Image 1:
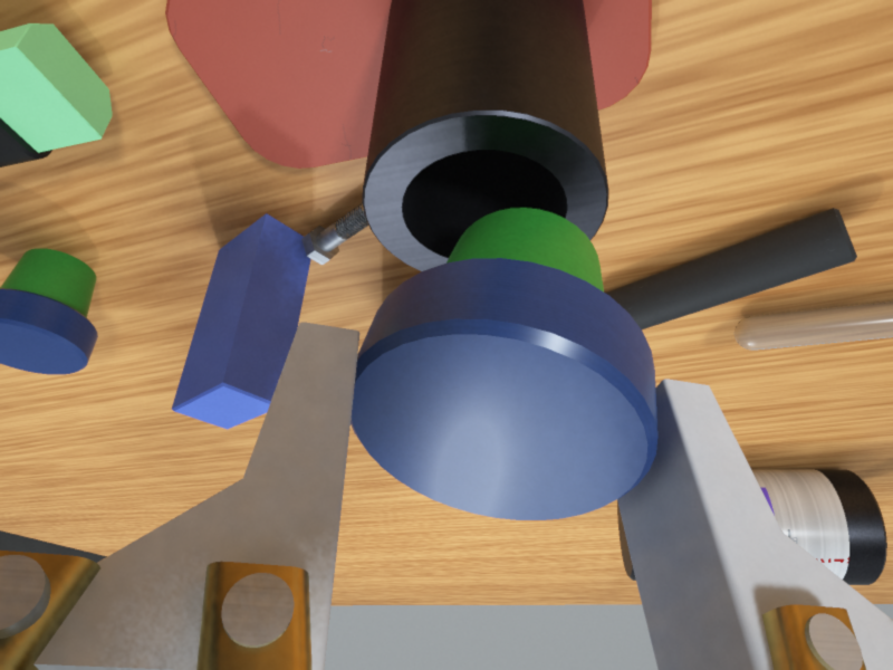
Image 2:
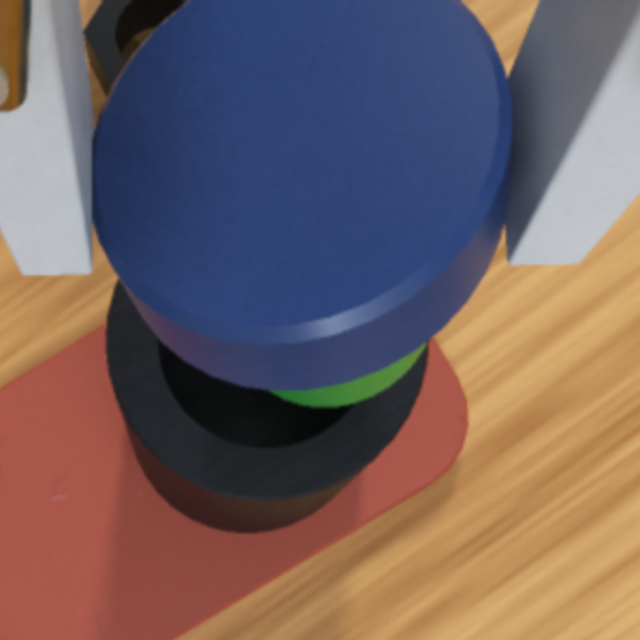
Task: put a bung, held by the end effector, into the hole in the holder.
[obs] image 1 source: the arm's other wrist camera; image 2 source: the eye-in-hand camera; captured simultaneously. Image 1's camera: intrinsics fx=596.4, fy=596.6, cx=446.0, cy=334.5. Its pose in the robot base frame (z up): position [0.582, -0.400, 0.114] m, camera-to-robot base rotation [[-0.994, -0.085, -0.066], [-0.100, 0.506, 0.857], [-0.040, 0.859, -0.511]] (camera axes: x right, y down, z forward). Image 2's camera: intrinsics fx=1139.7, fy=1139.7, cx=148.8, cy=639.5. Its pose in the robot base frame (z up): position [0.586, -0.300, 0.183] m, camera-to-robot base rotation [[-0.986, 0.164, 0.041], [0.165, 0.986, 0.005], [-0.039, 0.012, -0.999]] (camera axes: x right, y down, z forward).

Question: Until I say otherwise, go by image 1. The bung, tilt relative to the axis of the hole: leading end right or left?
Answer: right

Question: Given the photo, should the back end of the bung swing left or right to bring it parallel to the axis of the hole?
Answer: right

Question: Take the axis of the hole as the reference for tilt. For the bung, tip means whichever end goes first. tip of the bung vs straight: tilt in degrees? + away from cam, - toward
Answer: +15°

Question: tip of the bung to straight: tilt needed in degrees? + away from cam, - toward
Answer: -15°

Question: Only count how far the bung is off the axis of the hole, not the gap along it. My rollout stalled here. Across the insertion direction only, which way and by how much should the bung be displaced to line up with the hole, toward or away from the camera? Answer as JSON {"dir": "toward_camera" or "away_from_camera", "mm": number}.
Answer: {"dir": "toward_camera", "mm": 1.9}

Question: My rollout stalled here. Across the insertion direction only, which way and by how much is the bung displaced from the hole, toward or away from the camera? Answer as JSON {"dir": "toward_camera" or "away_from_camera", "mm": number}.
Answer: {"dir": "away_from_camera", "mm": 1.9}

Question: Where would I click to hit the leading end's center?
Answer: (525, 271)

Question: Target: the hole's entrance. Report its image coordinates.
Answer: (483, 213)

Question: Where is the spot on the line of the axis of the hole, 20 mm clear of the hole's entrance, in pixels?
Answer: (482, 325)

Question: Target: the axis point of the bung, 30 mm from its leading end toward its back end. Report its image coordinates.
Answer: (492, 436)

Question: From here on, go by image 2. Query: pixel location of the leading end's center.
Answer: (332, 311)

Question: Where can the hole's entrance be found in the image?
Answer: (266, 338)

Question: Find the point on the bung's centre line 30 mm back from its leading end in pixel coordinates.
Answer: (288, 142)

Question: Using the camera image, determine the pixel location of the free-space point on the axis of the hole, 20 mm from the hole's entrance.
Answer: (279, 286)

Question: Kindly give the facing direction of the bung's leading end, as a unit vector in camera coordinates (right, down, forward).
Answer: [0.27, 0.18, 0.95]

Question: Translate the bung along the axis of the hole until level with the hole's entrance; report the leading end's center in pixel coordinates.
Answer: (321, 334)

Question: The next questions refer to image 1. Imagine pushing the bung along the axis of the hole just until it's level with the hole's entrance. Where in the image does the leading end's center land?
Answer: (523, 220)
